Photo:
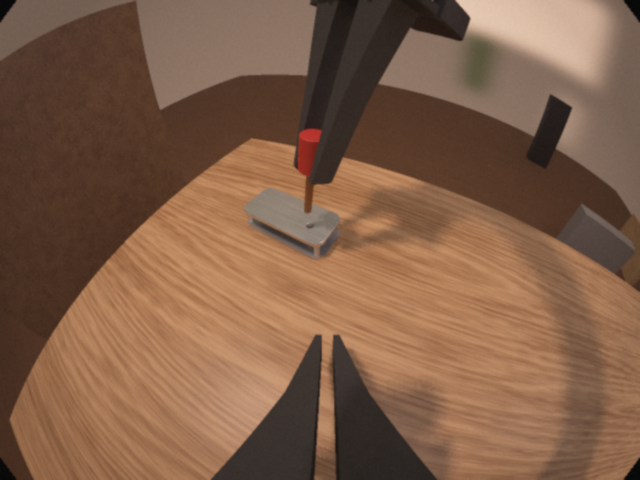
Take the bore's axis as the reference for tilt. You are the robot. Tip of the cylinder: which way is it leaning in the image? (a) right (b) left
b
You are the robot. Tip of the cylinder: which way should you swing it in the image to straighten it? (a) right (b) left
a
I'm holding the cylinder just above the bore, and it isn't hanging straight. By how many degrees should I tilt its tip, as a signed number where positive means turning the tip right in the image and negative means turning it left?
6°
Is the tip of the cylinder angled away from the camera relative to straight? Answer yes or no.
yes
